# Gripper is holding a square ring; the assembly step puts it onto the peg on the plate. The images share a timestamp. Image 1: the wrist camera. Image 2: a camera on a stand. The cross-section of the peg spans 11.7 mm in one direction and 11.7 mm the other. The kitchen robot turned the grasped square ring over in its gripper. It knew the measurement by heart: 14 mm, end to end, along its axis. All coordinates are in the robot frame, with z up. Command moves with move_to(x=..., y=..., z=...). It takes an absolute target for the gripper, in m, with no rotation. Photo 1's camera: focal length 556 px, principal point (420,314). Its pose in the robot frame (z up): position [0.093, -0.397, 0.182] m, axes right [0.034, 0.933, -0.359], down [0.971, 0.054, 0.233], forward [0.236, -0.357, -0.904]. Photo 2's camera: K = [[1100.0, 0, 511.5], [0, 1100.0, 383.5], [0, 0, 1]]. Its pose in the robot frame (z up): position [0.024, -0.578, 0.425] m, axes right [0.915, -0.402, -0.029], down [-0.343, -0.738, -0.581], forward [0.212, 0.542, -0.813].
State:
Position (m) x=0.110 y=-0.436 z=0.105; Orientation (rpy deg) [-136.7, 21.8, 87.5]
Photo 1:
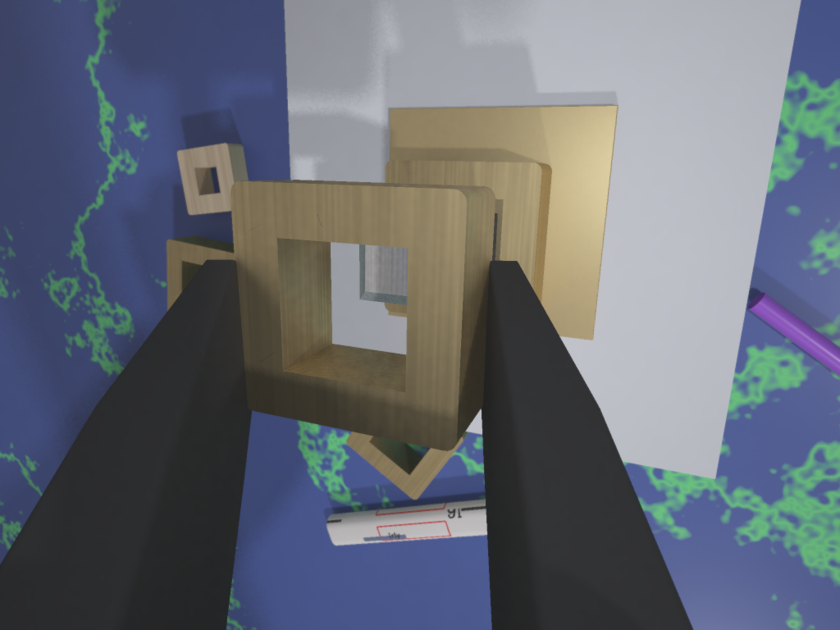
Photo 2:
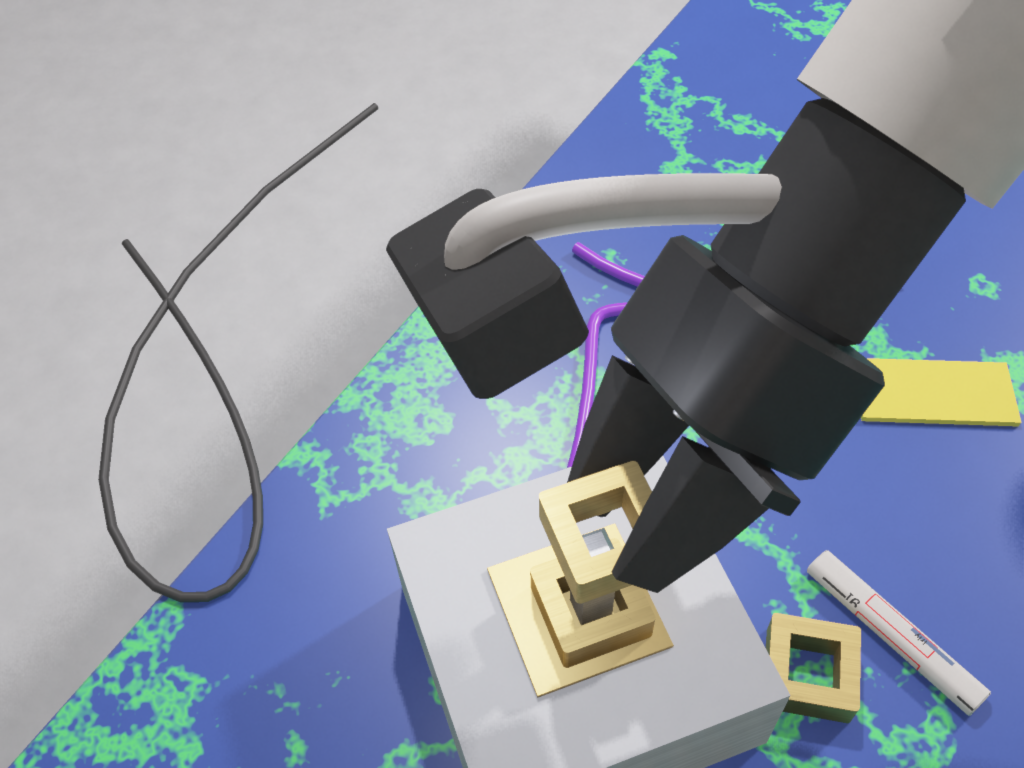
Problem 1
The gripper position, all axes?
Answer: x=0.110 y=-0.436 z=0.105

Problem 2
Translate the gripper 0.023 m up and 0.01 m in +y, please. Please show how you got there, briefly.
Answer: Now at x=0.110 y=-0.436 z=0.105
Move by x=0.000 y=0.010 z=0.023
x: 0.110 + 0.000 = 0.110
y: -0.436 + 0.010 = -0.426
z: 0.105 + 0.023 = 0.128
Final answer: move_to(x=0.110, y=-0.426, z=0.128)
